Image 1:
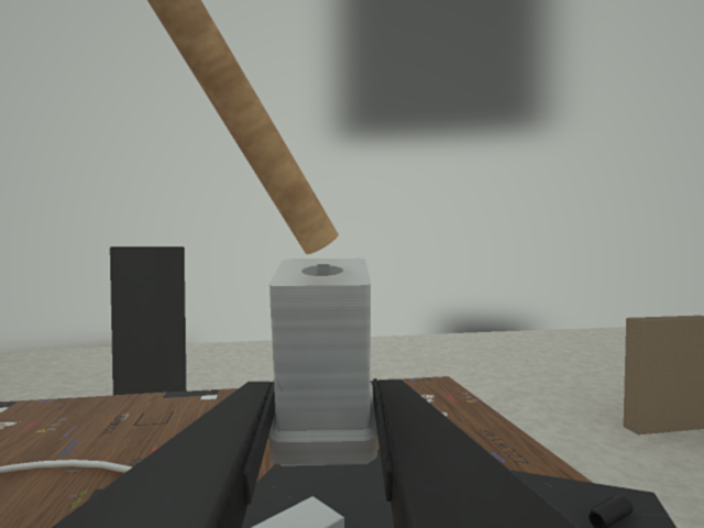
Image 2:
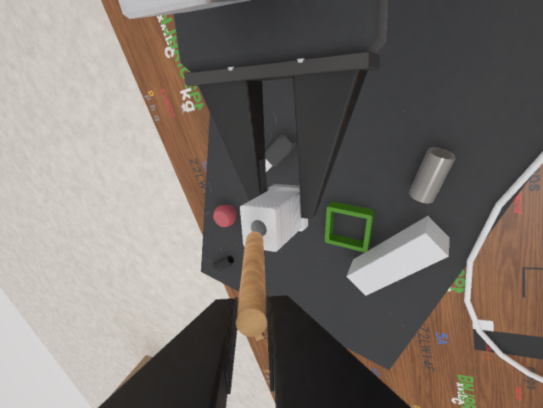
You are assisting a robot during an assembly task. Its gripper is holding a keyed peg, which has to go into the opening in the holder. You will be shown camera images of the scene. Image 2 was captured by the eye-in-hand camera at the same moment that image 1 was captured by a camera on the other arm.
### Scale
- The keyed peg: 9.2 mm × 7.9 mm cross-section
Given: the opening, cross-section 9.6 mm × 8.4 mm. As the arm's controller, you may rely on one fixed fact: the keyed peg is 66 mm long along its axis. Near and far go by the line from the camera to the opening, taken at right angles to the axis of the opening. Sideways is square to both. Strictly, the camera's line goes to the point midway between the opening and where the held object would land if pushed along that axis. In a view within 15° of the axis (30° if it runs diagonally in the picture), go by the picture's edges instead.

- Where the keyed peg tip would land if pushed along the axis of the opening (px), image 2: [259, 236]
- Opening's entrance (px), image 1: [322, 270]
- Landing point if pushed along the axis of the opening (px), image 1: [322, 265]
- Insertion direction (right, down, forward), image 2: [0.45, -0.29, 0.85]
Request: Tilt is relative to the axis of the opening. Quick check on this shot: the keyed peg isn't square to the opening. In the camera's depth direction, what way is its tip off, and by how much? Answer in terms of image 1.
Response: Away from the camera, 4°
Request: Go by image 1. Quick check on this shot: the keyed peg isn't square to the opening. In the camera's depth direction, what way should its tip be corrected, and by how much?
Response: Toward the camera, 4°
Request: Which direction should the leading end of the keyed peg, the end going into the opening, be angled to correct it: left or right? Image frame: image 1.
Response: left
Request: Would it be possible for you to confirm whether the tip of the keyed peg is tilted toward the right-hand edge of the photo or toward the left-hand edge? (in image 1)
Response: It is tilted toward the right-hand edge.
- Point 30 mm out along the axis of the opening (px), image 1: [319, 110]
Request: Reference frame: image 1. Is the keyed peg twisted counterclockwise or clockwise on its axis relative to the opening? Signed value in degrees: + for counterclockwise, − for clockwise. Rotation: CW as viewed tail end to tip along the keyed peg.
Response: 22
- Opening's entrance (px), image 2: [258, 228]
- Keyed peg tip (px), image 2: [254, 240]
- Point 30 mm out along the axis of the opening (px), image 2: [220, 256]
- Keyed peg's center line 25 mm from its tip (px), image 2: [253, 261]
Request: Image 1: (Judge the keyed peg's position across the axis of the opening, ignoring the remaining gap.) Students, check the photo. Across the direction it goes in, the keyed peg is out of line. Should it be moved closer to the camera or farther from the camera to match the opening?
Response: Closer
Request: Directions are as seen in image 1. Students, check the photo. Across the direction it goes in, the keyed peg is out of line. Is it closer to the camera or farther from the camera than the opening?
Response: Farther
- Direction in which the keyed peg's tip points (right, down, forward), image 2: [-0.04, -0.21, 0.98]
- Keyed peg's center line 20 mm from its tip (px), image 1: [268, 155]
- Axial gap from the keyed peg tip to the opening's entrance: 4.7 mm
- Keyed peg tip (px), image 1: [321, 243]
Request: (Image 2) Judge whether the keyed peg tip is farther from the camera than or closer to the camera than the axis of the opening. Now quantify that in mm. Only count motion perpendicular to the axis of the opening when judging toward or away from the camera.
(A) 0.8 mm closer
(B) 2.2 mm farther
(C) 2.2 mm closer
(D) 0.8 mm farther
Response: B
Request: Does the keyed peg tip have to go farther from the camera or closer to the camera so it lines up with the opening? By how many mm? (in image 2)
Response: 2.2 mm closer
